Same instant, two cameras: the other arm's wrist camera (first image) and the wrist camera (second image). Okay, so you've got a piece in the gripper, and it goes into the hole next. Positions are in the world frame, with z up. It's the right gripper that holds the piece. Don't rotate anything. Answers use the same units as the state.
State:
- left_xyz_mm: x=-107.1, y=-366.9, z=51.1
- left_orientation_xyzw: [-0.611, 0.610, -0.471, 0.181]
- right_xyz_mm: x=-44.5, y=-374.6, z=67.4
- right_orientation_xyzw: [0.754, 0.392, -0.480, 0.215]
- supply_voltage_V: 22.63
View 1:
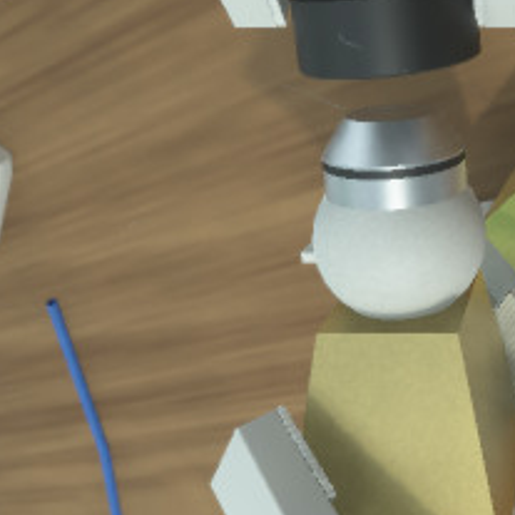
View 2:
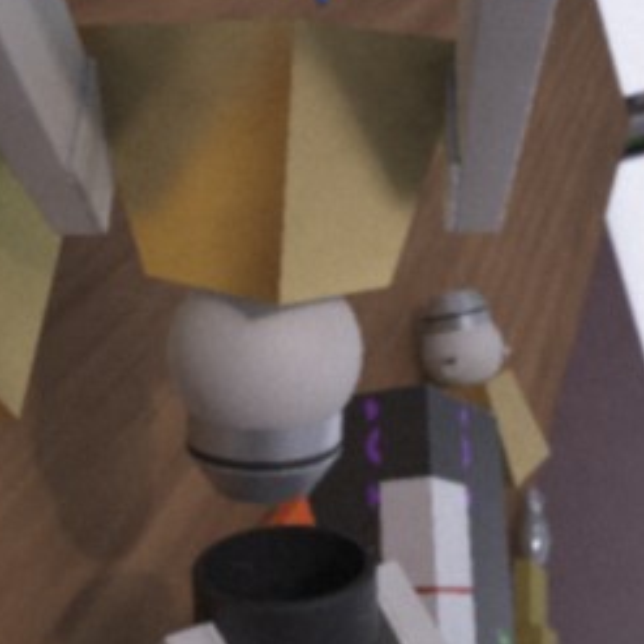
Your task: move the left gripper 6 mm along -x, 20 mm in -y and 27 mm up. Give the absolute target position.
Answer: x=-113.1, y=-386.9, z=78.1
